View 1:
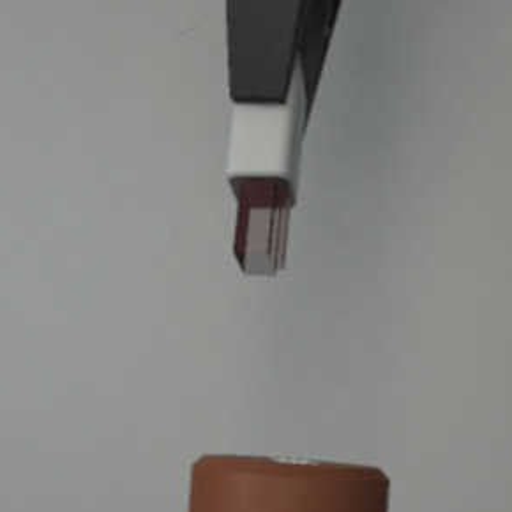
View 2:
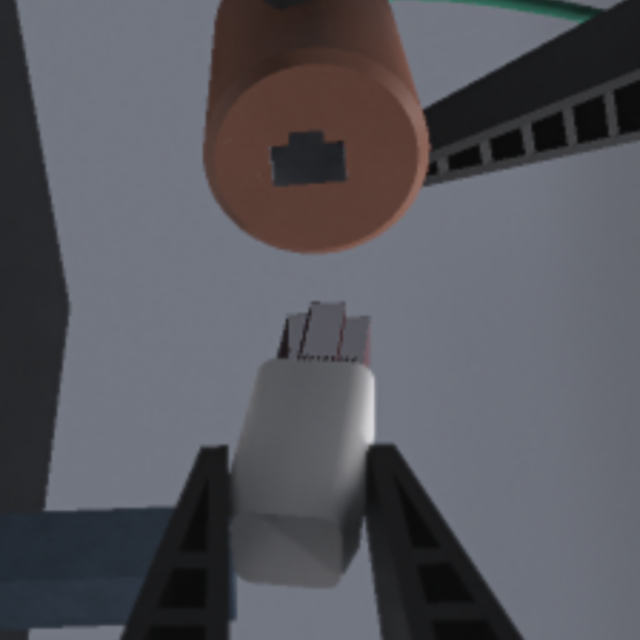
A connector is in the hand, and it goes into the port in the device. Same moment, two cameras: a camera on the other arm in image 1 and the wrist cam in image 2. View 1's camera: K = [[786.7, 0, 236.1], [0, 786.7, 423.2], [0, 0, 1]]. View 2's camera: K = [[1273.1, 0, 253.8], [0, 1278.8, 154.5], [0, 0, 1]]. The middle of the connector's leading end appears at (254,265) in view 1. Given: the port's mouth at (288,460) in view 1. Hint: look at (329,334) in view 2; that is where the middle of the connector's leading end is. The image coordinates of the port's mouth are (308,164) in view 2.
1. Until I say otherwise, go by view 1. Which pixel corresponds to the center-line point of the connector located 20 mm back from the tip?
(264,169)
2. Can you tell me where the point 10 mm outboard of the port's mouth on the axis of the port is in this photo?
(291,409)
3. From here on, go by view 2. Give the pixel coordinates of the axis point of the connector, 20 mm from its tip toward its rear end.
(312,421)
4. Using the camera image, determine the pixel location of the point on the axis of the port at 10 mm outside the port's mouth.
(310,191)
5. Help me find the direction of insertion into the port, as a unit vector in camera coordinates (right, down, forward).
[0.00, -0.42, 0.91]
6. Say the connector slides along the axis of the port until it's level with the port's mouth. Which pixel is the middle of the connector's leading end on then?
(318,212)
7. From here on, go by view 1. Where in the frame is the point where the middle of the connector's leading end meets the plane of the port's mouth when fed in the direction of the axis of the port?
(240,457)
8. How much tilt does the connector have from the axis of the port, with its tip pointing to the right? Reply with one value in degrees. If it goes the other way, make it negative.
-1.3
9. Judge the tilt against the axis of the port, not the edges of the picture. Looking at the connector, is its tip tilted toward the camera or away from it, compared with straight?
toward
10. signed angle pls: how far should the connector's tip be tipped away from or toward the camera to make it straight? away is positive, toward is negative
+9.2°
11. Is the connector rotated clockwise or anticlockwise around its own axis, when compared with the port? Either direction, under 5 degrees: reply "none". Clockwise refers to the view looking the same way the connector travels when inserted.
none
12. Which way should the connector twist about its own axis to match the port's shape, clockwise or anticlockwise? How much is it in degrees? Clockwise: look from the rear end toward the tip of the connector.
2.0 degrees anticlockwise
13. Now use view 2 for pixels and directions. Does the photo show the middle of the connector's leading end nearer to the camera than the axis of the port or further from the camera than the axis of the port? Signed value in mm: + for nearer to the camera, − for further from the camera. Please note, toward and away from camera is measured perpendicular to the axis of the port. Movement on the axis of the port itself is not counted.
-9.1
